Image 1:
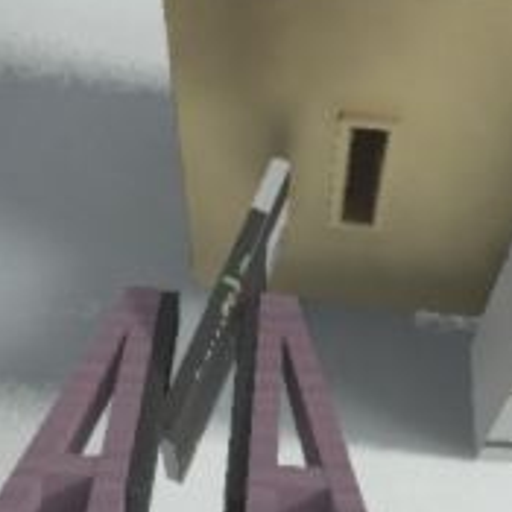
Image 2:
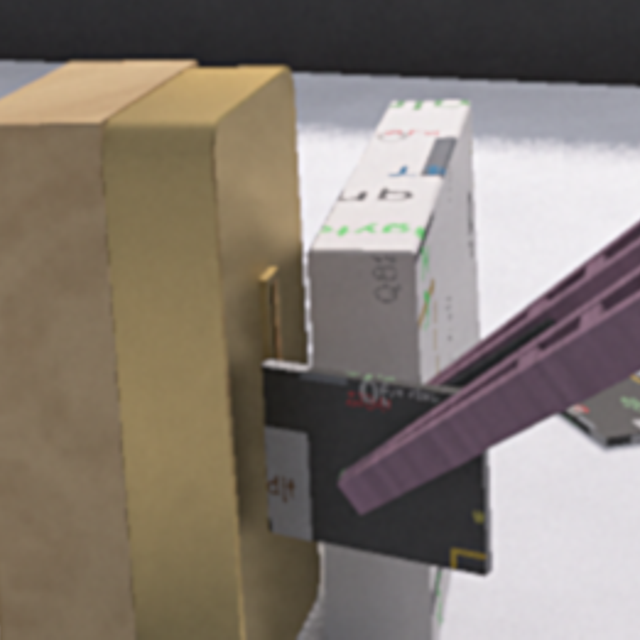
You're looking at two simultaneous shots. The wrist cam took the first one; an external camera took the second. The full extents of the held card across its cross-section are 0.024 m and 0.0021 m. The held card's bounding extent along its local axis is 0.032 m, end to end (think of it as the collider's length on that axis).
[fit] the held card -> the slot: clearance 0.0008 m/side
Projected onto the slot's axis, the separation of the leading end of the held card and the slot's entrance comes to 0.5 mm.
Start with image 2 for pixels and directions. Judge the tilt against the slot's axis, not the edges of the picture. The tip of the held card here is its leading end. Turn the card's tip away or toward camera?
toward

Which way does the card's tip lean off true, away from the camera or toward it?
Away

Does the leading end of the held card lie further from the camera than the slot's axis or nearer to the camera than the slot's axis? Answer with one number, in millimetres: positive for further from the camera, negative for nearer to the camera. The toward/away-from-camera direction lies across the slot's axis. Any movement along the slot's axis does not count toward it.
-6.5

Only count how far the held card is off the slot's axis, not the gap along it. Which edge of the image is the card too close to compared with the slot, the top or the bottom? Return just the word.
bottom

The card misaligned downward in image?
Yes
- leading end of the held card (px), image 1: (280,202)
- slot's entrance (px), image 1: (362,180)
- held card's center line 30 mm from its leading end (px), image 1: (176,438)
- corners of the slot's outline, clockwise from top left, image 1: (353,128), (387,131), (370,226), (341,222)
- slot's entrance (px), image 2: (278,371)
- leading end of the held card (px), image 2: (268,446)
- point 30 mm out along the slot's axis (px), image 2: (494,381)
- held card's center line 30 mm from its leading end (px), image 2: (472,483)
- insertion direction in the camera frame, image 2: [-0.93, 0.01, 0.37]
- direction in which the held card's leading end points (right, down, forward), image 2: [-0.80, -0.04, 0.60]
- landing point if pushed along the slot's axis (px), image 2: (264,446)
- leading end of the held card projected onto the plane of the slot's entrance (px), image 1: (280,198)
